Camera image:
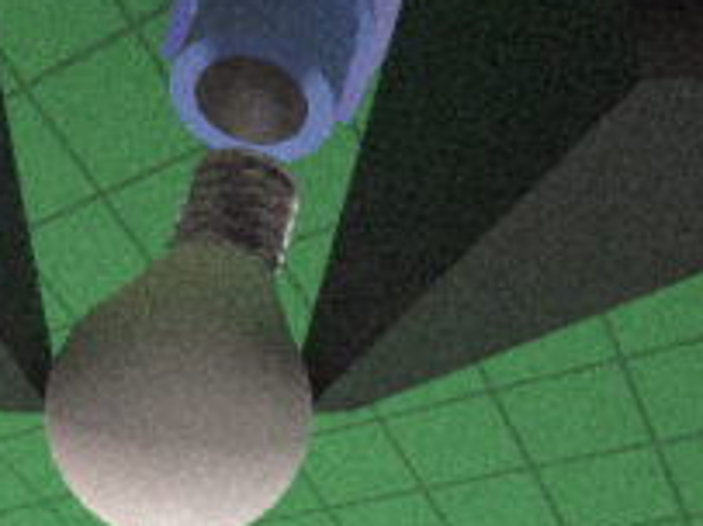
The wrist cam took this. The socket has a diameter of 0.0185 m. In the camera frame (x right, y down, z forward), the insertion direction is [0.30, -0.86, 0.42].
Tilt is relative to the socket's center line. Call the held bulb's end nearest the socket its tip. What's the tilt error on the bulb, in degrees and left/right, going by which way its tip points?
2° left
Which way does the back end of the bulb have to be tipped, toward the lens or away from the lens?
Toward the lens
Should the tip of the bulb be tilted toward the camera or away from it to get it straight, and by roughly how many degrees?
Away from the camera, 5°
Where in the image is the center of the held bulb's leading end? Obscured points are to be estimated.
(247, 180)
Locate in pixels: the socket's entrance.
(250, 102)
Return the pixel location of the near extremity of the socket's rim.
(264, 60)
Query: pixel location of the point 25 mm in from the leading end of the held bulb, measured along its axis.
(203, 325)
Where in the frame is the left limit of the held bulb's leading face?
(198, 164)
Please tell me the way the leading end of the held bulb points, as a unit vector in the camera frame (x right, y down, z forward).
[0.28, -0.90, 0.34]
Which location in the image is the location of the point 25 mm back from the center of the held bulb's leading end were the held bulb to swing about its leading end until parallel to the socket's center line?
(200, 316)
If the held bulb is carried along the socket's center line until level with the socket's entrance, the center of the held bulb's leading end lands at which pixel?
(272, 108)
